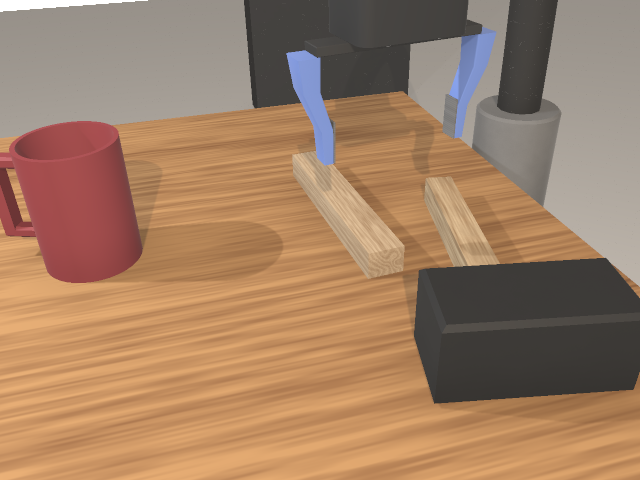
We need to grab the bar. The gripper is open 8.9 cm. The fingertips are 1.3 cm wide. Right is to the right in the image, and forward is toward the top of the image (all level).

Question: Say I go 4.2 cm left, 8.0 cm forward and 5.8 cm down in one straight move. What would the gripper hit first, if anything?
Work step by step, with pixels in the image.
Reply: Path of the gripper's tip: (391, 147) to (329, 173)
Height above the table: 9.3 cm to 3.5 cm
Nothing is in the way.
Answer: Nothing
